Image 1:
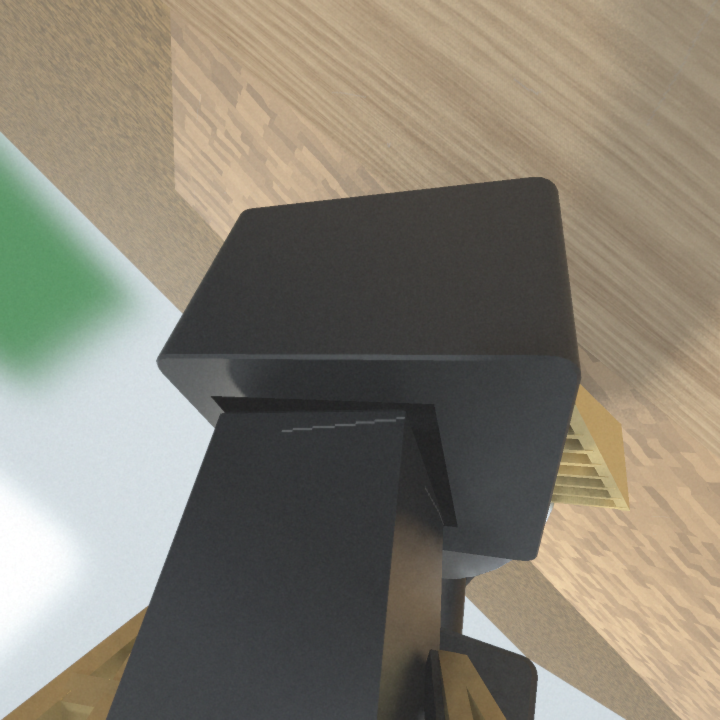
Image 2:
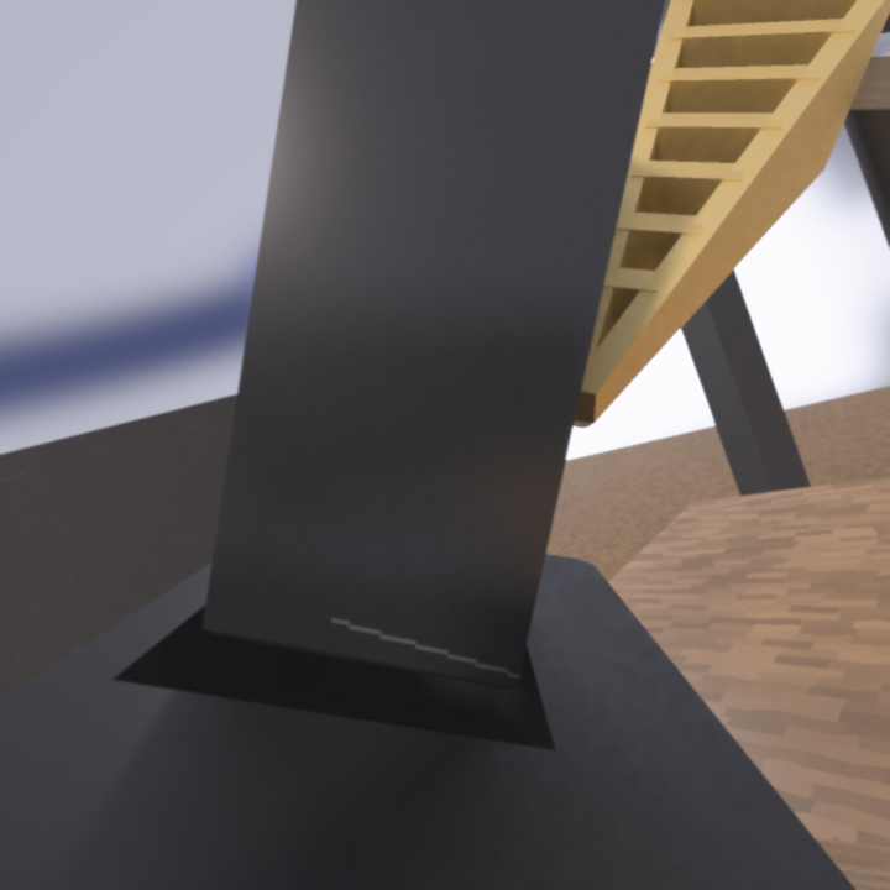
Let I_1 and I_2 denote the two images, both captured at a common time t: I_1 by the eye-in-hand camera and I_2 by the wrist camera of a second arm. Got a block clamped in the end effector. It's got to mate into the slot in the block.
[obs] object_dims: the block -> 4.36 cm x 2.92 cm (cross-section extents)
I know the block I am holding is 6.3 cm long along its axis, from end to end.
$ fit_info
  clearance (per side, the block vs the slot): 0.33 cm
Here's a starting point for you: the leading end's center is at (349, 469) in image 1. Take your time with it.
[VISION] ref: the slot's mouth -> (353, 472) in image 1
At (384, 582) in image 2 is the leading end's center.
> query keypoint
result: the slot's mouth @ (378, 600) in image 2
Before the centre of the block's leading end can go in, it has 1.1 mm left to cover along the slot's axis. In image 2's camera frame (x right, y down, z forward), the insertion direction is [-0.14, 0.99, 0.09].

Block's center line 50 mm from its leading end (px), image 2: (457, 190)
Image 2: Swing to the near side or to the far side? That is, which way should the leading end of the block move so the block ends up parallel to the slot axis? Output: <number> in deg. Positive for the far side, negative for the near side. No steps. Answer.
-1
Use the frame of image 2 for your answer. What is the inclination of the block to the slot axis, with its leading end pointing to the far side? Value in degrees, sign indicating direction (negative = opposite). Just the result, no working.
1
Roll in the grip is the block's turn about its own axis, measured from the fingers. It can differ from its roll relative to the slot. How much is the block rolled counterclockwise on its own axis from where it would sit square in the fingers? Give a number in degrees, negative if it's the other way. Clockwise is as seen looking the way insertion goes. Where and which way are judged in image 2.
21
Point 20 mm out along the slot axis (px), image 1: (329, 585)
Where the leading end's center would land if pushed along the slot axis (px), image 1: (350, 464)
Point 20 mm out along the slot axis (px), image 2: (399, 441)
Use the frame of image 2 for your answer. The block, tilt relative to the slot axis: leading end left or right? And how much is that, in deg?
Left, 3 degrees
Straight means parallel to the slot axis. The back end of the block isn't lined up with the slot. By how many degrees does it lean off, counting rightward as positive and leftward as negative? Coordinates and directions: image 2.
+3°
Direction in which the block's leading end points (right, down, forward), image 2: [-0.19, 0.98, 0.10]
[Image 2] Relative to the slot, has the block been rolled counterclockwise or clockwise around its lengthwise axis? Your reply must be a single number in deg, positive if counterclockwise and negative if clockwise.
2
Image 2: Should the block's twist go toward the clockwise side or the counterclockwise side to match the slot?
clockwise
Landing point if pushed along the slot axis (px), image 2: (383, 591)
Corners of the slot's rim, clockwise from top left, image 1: (209, 395), (434, 404), (457, 527), (308, 509)
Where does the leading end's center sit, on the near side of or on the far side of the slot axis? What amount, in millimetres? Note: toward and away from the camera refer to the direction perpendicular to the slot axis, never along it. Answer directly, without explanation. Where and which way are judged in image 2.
Far side, 3 mm
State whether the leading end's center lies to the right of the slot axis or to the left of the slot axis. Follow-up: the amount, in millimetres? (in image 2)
Right, 1 mm
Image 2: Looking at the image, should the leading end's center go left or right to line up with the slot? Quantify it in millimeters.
Left, 1 mm
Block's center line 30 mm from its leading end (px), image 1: (316, 665)
